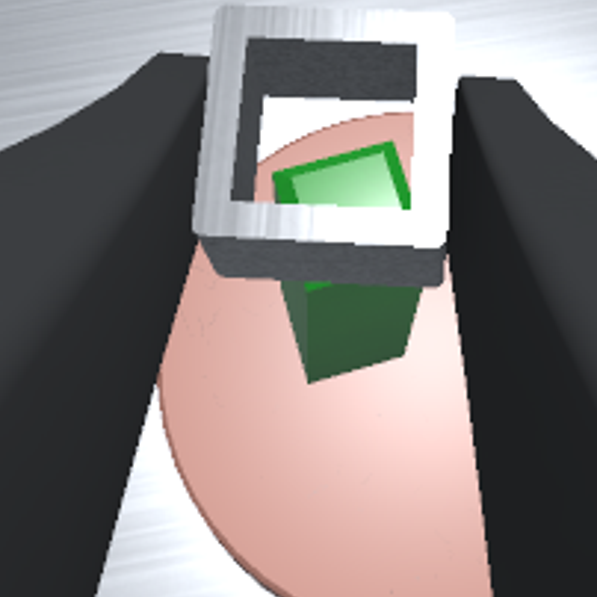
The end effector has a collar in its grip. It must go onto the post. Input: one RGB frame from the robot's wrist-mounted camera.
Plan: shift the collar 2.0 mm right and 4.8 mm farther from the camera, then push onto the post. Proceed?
No. Swing the collar's top 4.2° right, pivoting on its bottom. Turn it 20.3° counterclockwise, as seen from its top. Then make that move, and push it straight on.
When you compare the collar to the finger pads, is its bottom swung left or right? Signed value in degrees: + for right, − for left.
5.0
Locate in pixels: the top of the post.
(351, 208)
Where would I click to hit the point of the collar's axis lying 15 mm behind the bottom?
(326, 122)
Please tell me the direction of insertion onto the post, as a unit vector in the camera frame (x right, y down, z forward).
[-0.02, 0.41, 0.91]
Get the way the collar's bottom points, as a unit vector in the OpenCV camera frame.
[0.05, 0.39, 0.92]
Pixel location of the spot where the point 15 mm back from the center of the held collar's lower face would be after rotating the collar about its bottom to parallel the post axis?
(338, 119)
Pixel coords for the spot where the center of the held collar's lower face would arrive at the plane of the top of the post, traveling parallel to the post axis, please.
(332, 245)
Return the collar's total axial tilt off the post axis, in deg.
4.4°
